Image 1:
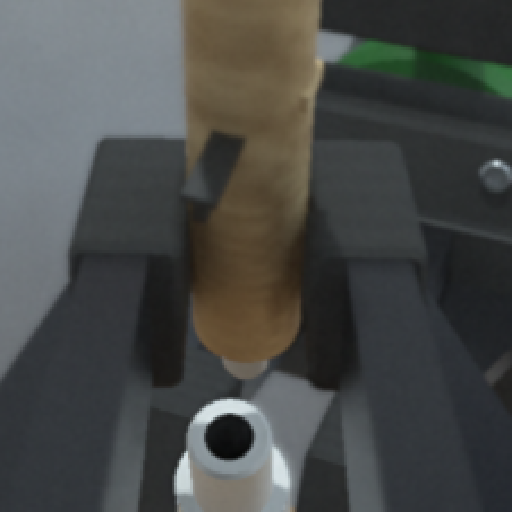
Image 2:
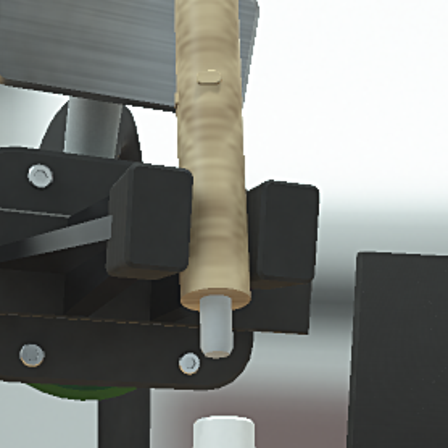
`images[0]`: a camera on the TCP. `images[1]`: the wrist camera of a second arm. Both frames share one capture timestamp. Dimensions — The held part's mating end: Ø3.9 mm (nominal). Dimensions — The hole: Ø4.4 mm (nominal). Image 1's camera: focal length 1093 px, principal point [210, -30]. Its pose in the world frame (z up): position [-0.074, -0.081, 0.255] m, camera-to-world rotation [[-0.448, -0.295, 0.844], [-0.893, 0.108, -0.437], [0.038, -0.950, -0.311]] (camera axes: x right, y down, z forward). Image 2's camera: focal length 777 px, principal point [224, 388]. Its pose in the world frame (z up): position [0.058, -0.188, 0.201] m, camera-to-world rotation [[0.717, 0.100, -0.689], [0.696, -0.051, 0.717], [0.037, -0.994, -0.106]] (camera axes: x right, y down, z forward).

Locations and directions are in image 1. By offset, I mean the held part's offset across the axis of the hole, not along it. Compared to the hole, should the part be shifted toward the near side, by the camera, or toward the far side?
Toward the near side, 2.2 mm.
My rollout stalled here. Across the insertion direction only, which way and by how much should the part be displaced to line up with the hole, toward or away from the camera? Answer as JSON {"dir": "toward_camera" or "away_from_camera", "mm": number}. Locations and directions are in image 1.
{"dir": "toward_camera", "mm": 2.2}
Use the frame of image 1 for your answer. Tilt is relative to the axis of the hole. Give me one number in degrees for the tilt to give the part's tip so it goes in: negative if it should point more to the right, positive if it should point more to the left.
-2°
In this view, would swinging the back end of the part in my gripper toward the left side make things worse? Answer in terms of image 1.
No
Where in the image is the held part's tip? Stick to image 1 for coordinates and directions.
[245, 363]
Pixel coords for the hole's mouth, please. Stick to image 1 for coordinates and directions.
[229, 436]
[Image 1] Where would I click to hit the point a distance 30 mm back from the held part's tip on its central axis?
[248, 112]
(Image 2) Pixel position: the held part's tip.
[217, 354]
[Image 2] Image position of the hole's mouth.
[224, 421]
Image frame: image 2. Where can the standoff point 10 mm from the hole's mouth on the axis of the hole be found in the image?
[224, 342]
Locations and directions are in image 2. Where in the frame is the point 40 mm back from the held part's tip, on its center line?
[208, 63]
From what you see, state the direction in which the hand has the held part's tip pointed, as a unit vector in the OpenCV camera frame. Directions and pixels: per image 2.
[0.03, 0.97, -0.23]
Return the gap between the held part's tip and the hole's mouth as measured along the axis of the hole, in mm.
7.7 mm
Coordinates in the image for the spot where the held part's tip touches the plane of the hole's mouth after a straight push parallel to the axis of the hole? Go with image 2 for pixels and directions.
[216, 417]
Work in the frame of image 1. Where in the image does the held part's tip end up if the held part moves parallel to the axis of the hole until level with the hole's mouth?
[247, 412]
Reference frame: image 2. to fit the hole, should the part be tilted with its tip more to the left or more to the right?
left
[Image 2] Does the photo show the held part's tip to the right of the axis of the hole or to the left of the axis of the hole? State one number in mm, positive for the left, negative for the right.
0.8
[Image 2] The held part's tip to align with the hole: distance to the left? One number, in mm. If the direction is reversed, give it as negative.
-0.8
